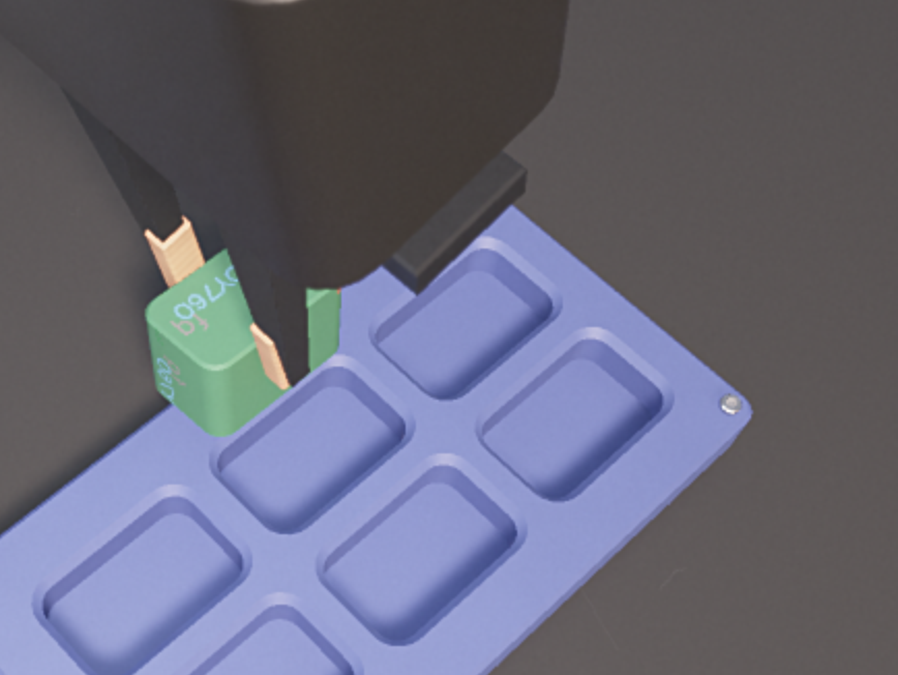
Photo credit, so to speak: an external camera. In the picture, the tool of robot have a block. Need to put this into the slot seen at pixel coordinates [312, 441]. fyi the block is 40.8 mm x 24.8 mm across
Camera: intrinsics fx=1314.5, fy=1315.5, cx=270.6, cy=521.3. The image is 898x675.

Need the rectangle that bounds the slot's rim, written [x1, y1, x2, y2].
[207, 353, 416, 536]

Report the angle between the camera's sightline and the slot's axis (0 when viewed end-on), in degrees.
28 deg

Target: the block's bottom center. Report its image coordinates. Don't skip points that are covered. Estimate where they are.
[247, 364]

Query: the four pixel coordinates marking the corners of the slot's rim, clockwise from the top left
[207, 458], [339, 353], [416, 425], [284, 536]

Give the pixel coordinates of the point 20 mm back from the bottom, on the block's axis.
[245, 307]

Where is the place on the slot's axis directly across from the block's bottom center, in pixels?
[314, 429]

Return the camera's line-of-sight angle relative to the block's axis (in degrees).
38 deg

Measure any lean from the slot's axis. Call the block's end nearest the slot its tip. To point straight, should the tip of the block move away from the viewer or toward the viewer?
away

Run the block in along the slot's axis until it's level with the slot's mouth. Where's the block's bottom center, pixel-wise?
[247, 378]

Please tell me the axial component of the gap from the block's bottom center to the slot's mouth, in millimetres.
6.0 mm

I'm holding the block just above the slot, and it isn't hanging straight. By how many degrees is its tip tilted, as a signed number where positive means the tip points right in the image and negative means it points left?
2°

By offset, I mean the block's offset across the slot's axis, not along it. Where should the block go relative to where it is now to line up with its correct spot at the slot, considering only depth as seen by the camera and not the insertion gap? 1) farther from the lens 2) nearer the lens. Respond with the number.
2
